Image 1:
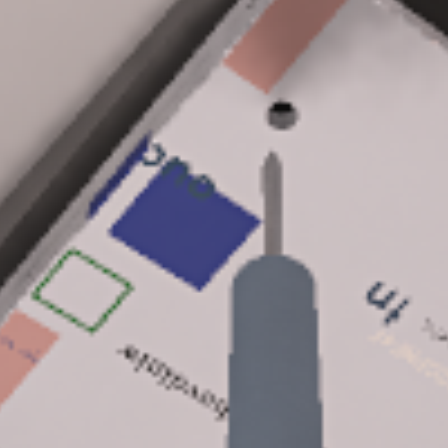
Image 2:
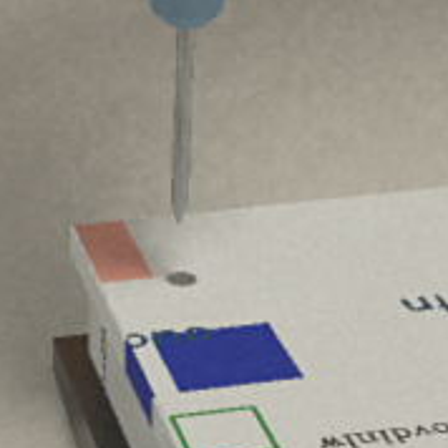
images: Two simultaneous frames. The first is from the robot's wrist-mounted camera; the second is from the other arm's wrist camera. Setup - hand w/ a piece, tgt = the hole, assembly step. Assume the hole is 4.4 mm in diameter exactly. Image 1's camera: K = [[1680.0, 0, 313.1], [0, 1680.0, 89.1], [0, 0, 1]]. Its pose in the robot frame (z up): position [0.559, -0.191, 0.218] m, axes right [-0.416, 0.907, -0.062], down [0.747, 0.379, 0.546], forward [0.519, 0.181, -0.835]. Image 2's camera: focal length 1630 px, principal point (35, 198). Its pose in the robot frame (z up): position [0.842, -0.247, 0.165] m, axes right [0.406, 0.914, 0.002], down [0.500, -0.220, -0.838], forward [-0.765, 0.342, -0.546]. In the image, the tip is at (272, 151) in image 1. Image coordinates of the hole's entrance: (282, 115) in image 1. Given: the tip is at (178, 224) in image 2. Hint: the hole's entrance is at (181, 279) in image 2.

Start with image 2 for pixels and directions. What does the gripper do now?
Move the piece 1.4 mm away from the viewer. Then guide it straight in.
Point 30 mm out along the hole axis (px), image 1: (285, 231)
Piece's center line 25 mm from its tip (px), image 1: (273, 258)
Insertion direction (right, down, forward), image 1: [-0.03, -0.44, 0.90]
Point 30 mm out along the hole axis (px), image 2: (184, 78)
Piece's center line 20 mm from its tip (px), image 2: (183, 88)
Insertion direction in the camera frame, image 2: [0.03, 0.91, 0.42]
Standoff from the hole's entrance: 9.2 mm
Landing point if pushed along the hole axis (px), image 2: (178, 283)
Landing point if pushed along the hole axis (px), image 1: (271, 118)
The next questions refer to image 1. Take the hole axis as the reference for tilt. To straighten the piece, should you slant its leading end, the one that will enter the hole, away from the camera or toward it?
away
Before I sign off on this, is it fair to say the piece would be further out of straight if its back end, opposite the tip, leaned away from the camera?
Yes
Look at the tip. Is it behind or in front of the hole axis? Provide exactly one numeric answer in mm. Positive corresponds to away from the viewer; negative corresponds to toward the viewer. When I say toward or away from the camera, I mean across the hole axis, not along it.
0.4
